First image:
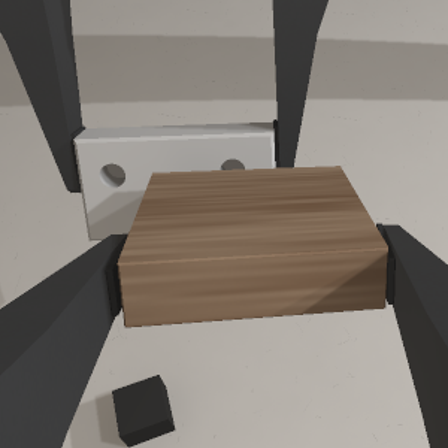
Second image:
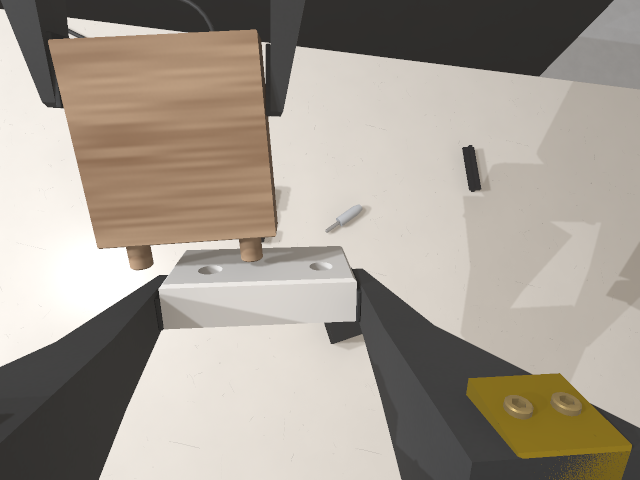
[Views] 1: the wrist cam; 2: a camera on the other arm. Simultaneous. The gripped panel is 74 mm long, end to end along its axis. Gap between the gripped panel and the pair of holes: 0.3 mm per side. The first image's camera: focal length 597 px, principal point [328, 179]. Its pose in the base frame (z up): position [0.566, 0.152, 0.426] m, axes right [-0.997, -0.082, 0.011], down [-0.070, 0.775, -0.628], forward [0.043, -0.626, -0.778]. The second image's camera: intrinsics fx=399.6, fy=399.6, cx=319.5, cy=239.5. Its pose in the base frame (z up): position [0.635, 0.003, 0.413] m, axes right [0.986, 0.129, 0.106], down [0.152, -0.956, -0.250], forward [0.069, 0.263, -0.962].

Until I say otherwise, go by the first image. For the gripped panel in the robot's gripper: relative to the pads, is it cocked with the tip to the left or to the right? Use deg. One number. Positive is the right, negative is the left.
-5
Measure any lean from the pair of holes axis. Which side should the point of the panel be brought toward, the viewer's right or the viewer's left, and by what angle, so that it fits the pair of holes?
The viewer's right, 3°
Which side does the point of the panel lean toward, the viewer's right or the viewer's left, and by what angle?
The viewer's left, 3°
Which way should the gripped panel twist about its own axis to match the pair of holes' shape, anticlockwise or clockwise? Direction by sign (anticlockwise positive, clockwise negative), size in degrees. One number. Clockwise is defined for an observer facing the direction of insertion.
1
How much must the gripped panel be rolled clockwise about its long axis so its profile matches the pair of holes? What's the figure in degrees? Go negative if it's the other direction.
-1
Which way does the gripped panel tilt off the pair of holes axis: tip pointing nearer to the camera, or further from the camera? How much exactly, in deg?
further, 1°
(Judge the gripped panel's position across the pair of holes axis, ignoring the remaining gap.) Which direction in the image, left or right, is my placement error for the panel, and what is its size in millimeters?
Right, 25 mm
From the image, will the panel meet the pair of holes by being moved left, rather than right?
Yes
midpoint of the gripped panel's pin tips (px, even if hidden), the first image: [248, 182]
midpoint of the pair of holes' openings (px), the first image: [173, 173]
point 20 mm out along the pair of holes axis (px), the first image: [164, 193]
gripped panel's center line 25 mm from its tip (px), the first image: [250, 208]
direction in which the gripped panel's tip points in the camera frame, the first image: [-0.16, -0.32, 0.94]
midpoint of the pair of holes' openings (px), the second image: [266, 268]
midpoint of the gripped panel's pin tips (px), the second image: [197, 262]
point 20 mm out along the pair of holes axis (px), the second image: [263, 214]
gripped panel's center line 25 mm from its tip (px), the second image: [186, 195]
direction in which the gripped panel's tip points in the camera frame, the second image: [0.05, 0.95, 0.31]
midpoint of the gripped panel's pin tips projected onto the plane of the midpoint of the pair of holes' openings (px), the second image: [198, 266]
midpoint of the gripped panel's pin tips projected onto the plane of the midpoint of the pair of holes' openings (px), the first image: [248, 180]
